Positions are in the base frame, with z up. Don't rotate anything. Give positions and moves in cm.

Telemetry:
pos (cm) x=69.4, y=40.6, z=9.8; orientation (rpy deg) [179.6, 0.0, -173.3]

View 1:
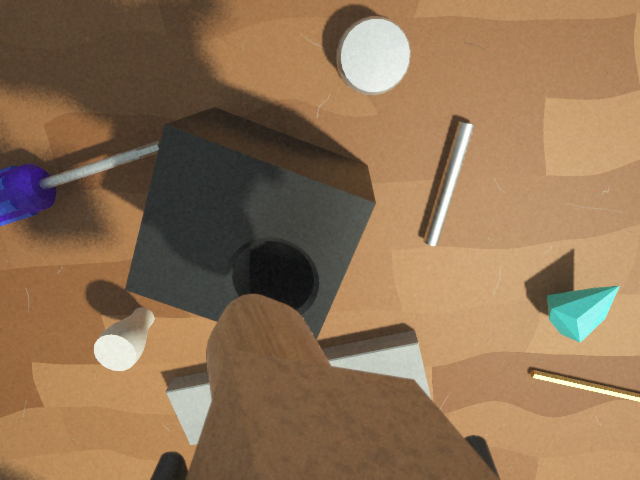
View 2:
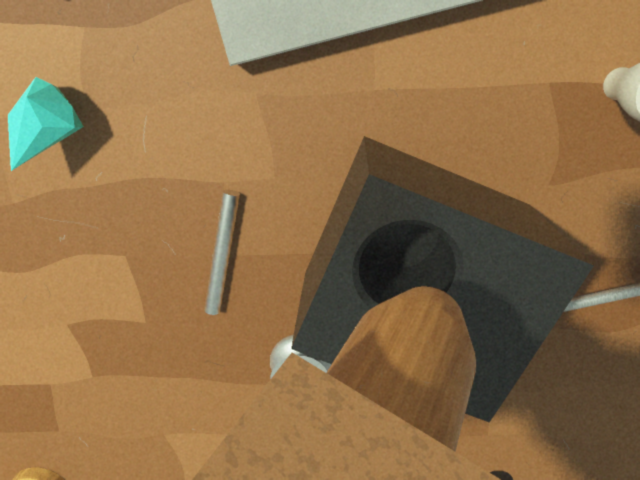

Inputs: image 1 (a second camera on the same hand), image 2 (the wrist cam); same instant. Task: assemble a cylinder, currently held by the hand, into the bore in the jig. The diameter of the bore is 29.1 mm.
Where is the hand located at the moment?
x=69.4, y=40.6, z=9.8
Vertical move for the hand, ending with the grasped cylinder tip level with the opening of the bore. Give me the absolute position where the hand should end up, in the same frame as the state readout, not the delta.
x=69.4, y=40.6, z=7.2
